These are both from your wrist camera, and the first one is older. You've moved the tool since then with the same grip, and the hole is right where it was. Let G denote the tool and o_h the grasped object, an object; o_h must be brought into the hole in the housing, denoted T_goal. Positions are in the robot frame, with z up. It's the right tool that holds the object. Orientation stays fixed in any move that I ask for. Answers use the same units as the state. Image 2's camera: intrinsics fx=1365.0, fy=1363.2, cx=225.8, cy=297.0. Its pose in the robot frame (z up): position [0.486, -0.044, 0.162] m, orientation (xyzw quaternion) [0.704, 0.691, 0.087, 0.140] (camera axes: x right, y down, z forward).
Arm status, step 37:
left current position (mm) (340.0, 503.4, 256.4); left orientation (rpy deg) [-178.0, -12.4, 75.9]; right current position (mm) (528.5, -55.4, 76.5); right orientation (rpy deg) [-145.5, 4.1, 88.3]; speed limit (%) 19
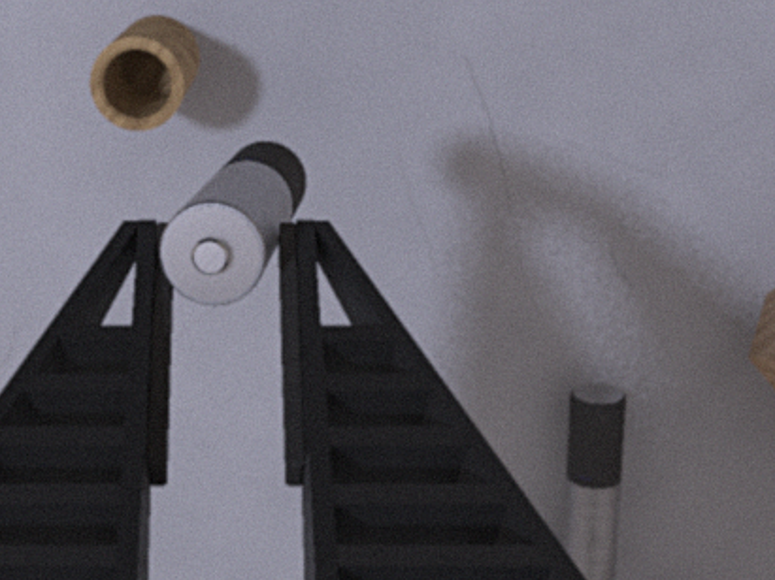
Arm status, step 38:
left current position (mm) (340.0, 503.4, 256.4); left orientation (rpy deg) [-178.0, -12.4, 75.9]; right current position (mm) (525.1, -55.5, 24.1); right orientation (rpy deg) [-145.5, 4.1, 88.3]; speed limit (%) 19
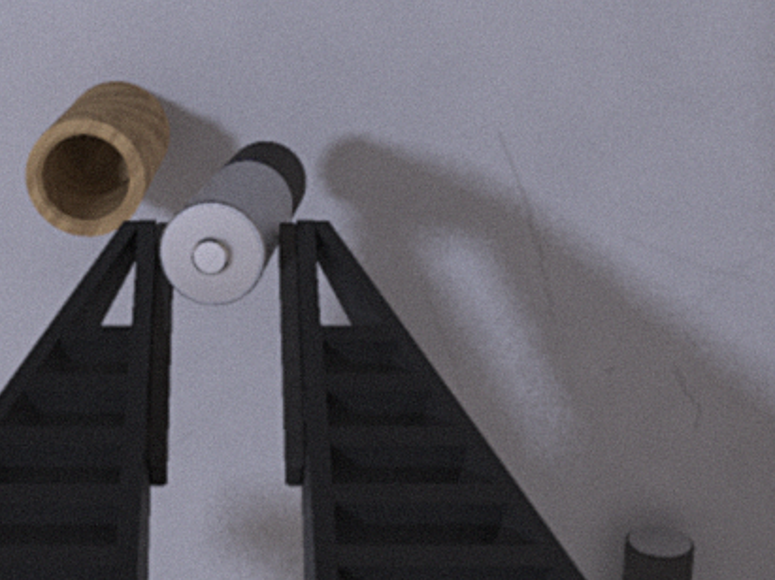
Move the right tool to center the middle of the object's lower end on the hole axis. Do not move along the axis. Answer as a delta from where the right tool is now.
(-0.4, -23.6, 0.0)
